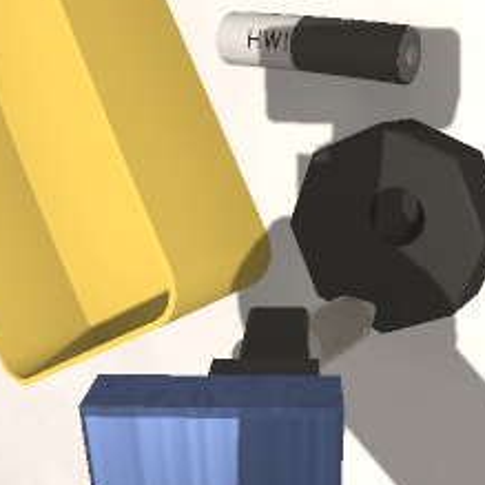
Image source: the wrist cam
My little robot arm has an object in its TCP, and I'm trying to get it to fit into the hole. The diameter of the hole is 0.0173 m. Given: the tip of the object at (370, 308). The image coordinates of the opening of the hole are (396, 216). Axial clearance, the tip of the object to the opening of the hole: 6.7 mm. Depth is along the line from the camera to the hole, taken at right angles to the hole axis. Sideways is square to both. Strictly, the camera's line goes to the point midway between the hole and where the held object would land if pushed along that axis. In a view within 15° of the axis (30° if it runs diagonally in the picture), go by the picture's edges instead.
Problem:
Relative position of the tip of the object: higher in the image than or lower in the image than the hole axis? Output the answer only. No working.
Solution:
lower
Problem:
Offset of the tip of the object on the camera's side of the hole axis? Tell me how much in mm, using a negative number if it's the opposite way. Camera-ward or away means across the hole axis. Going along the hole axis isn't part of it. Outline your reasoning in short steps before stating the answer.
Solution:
Tip at (370, 308), hole at (396, 216)
Gap along the axis ≈ 6.7 mm
Pushed straight in, it lands at (380, 302)
Its miss has a component of 55.0 px further from the camera
Scale that way ≈ 3.01 px/mm
Offset = 55.0 / 3.01 = 18.3 mm
So: -18.3
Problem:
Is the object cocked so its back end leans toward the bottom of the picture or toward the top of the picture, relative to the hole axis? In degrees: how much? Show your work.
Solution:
Tip at (370, 308)
30 mm back along its center line: (314, 339)
If it were straight, that would be at (319, 341)
The difference has a component of 3.5 px toward the top of the picture
At about 3.89 px/mm, that's 3.5 / 3.89 = 0.9 mm
Its back end leans asin(0.9 / 30) = 2° that way, so its tip points toward the bottom of the picture
So: up, 2°
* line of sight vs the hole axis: 26°
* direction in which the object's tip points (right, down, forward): [0.55, -0.32, 0.77]
